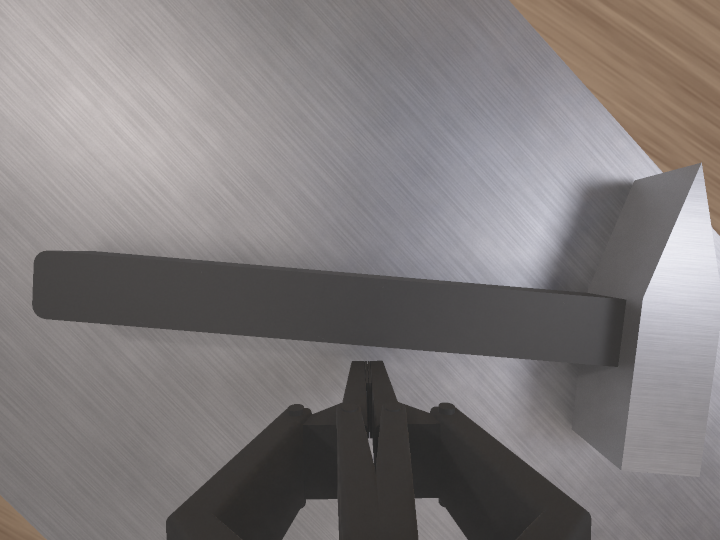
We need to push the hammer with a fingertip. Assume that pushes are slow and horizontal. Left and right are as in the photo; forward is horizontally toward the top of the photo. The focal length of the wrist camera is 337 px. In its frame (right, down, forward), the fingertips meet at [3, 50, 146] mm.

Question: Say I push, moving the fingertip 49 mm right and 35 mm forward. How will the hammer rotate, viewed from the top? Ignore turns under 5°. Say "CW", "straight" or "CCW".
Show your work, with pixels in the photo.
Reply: The push goes from [367, 384] to [481, 304].
In the photo, it goes mostly right.
The center of mass is at [605, 337]. Projected to the push's height, it's at [611, 339].
The push's line passes above the center of mass.
Pushing right, above the center of mass, turns it clockwise.
Answer: CW

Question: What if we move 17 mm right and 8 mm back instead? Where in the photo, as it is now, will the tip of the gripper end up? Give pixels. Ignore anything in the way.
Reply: [406, 402]

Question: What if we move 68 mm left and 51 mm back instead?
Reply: [211, 498]

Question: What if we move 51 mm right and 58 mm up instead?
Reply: [567, 471]

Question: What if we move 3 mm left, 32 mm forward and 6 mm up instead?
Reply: [360, 312]
